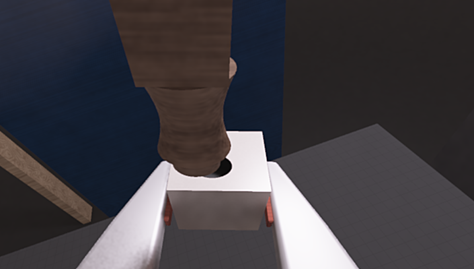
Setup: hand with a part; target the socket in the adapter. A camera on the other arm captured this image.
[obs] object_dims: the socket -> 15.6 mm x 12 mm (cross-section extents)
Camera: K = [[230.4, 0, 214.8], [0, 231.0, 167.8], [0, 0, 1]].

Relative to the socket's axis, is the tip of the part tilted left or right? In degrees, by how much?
0 degrees

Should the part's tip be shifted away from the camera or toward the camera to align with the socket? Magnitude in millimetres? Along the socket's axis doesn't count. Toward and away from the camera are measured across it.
away, 14.0 mm

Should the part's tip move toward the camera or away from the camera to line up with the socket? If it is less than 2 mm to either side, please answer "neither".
away

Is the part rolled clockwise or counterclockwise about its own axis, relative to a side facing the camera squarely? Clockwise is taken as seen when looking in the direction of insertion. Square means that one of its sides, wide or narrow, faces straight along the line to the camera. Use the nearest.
clockwise
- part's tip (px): [196, 163]
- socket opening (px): [212, 165]
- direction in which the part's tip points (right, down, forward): [0.01, 0.62, 0.78]
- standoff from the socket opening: 18.6 mm
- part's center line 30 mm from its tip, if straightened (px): [185, 60]
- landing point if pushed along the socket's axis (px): [200, 197]
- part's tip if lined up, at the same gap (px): [211, 129]
